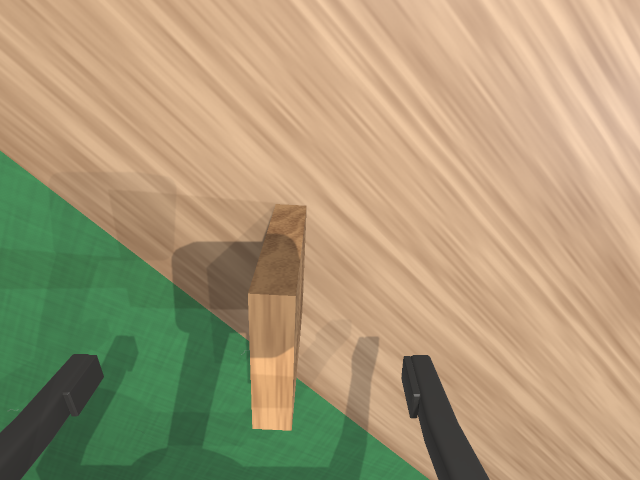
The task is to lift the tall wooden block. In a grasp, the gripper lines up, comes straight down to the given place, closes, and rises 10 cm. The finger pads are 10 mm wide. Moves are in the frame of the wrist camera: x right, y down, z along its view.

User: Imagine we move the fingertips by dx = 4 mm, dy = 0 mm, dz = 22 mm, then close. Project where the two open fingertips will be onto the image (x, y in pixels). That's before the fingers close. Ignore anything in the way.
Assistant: (141, 347) and (401, 348)

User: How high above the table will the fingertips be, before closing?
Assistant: 34 mm

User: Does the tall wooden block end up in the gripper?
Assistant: Yes

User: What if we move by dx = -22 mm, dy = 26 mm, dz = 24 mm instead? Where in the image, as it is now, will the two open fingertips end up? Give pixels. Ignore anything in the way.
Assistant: (79, 411) and (335, 412)

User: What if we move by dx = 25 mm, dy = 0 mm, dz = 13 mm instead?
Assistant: (184, 354) and (460, 355)

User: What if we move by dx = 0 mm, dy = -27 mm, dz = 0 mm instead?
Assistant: (101, 287) and (402, 287)

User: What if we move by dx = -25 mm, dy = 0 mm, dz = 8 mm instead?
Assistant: (44, 359) and (328, 360)

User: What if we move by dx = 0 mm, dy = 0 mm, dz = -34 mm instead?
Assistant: (31, 405) and (428, 407)
